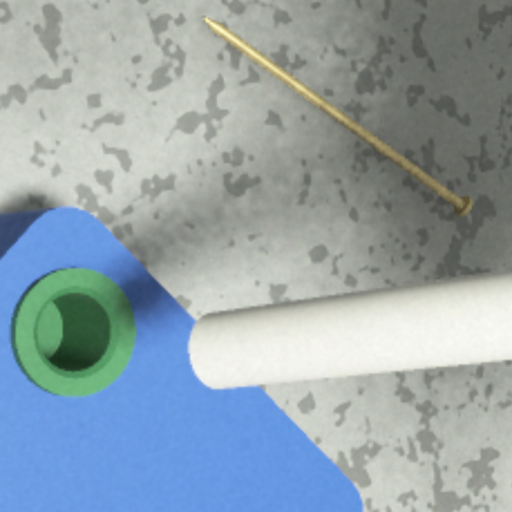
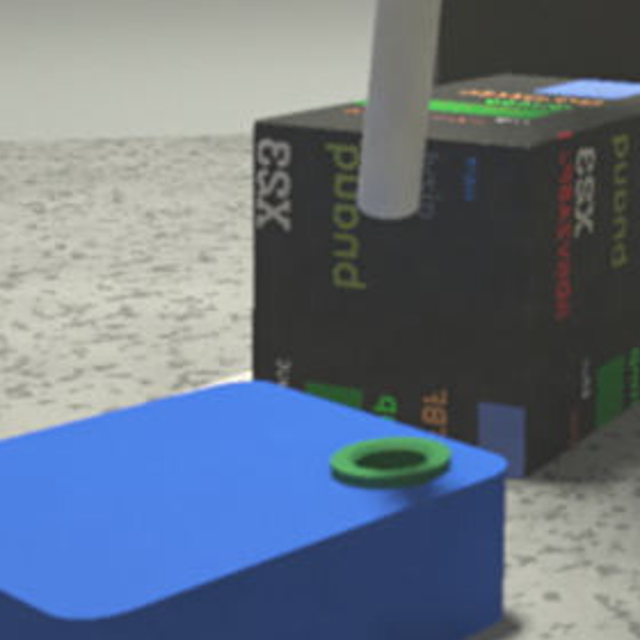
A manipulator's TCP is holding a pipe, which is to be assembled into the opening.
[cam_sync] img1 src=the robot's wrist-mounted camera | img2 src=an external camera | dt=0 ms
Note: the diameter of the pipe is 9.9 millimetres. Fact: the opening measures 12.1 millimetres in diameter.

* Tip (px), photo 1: (215, 350)
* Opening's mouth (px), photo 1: (77, 332)
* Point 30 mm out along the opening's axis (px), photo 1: (165, 338)
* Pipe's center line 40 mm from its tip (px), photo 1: (480, 318)
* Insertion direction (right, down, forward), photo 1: [-0.54, 0.02, 0.84]
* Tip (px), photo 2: (387, 203)
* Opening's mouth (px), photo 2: (391, 455)
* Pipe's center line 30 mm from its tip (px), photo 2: (404, 43)
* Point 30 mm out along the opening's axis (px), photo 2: (393, 284)
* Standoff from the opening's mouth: 44.0 mm
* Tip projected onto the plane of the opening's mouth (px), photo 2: (384, 456)
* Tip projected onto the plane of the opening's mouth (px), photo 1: (77, 339)
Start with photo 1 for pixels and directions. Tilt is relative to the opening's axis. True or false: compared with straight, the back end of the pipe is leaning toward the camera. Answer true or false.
false
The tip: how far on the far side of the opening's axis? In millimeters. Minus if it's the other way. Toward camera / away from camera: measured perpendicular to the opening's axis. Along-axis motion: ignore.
+0.2
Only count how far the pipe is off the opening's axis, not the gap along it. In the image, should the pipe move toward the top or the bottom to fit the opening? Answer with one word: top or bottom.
top
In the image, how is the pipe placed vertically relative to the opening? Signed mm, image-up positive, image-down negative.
-1.1 mm
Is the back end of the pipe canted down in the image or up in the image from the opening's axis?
Up
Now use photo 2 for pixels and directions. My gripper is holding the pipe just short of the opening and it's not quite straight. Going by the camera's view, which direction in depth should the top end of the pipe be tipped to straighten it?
Away from the camera
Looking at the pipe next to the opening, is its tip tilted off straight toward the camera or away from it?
Its tip is tilted off away from the camera.
